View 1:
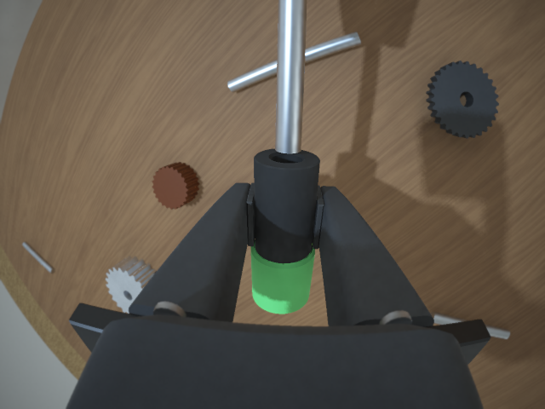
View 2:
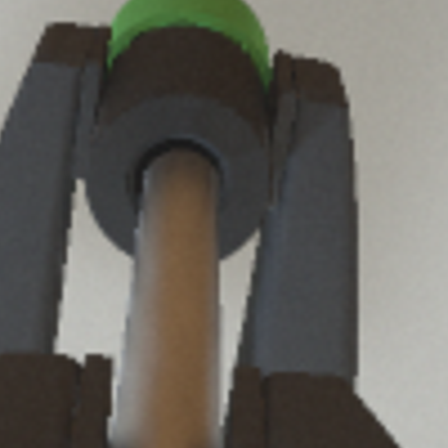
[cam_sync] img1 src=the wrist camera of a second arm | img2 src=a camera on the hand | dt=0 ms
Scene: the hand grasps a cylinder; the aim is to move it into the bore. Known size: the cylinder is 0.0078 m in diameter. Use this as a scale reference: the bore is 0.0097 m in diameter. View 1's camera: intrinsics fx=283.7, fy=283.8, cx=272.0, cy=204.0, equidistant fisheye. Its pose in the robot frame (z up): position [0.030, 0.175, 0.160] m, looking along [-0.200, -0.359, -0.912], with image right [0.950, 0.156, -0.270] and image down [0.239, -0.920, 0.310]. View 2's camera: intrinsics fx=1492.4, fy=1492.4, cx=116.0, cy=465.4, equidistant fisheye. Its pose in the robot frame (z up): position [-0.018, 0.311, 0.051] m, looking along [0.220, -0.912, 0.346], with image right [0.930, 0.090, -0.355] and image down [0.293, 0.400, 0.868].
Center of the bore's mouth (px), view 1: [287, 157]
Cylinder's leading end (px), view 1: [288, 149]
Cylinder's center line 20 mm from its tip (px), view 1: [290, 83]
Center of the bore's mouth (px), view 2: [178, 183]
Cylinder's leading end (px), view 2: [181, 185]
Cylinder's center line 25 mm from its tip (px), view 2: [176, 275]
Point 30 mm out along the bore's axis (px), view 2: [172, 293]
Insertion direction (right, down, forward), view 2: [0.06, -0.49, 0.87]
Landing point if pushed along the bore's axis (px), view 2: [181, 179]
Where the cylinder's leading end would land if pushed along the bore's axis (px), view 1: [287, 156]
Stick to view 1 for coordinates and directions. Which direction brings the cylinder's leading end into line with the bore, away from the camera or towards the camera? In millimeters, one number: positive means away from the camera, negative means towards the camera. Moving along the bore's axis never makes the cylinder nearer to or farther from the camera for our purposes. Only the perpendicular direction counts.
-0.6
